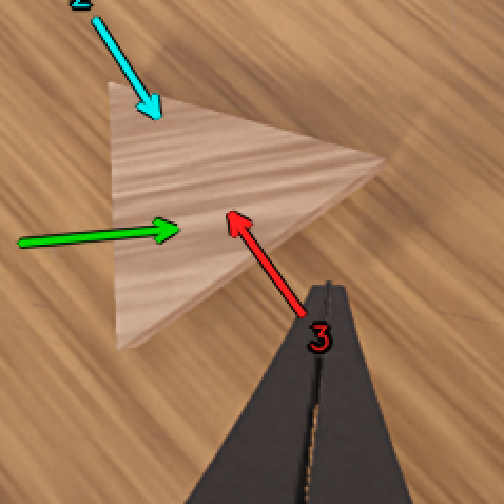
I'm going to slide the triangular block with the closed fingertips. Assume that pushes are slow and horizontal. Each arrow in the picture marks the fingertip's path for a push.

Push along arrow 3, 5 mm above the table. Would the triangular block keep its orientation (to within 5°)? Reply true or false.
true
